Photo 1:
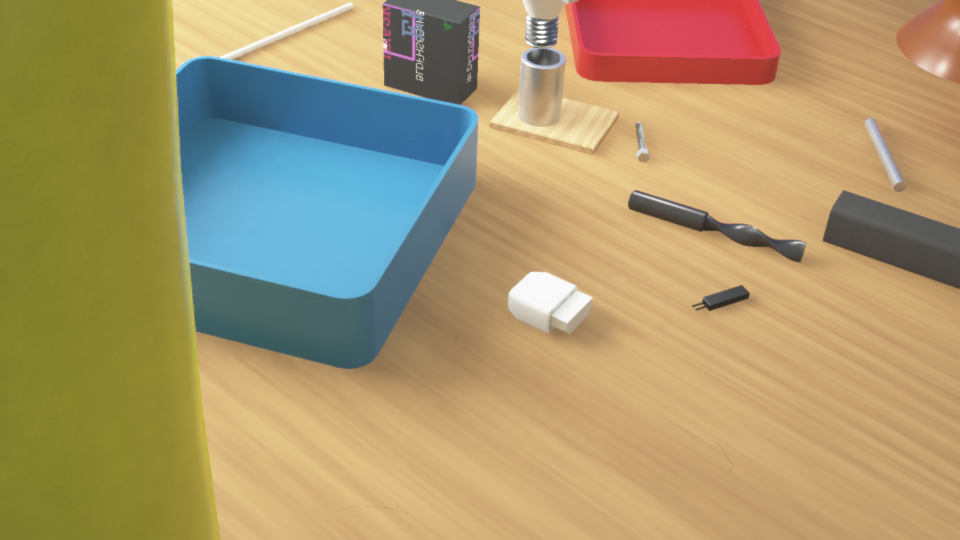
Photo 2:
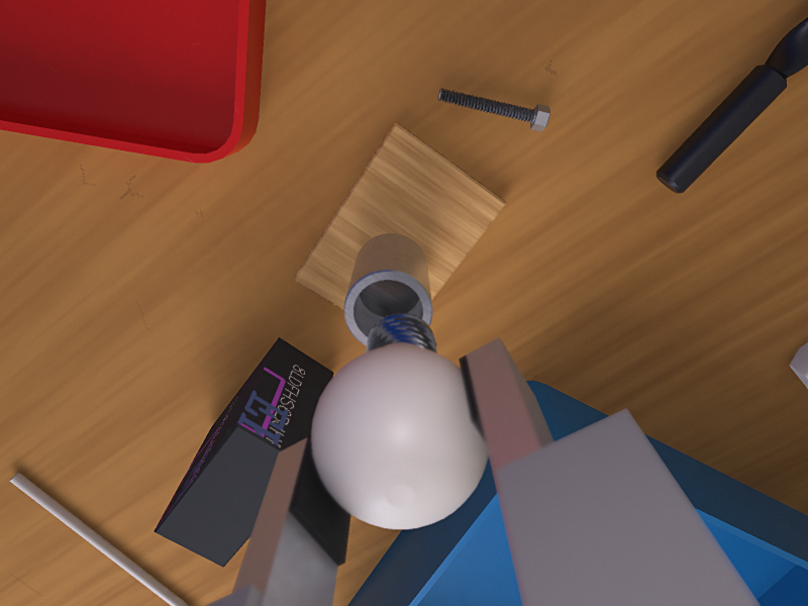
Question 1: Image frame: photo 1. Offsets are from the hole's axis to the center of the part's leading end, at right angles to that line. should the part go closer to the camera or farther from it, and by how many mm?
farther from the camera, 4.3 mm
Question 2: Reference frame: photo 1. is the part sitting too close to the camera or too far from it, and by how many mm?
too close to the camera, 4.3 mm
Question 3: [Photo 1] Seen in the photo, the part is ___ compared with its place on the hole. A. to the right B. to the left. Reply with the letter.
B
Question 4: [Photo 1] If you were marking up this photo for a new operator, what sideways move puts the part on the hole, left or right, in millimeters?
Right, 2.1 mm
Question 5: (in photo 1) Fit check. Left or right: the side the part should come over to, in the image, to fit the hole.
Right
